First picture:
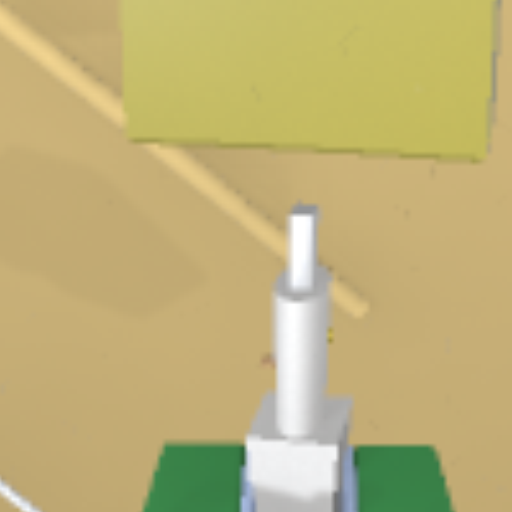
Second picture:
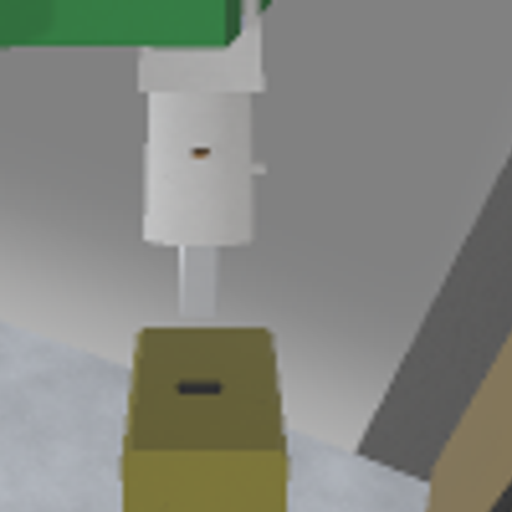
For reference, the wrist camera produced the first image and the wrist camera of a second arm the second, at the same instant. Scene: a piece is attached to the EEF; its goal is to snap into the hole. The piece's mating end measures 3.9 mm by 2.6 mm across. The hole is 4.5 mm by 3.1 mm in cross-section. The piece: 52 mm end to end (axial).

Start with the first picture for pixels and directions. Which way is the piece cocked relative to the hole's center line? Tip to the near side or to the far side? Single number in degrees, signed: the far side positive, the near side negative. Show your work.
Tip at (304, 209)
30 mm back along its center line: (300, 470)
If it were straight, that would be at (301, 471)
The difference has a component of 1.1 px to the far side
At about 4.41 px/mm, that's 1.1 / 4.41 = 0.2 mm
Its back end leans asin(0.2 / 30) = 0° that way
=> 0
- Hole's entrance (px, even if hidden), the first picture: (302, 133)
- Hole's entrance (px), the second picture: (199, 387)
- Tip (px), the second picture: (199, 312)
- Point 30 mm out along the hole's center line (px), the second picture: (198, 97)
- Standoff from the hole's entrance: 8.0 mm
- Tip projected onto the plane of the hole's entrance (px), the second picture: (199, 386)
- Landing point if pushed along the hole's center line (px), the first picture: (304, 133)
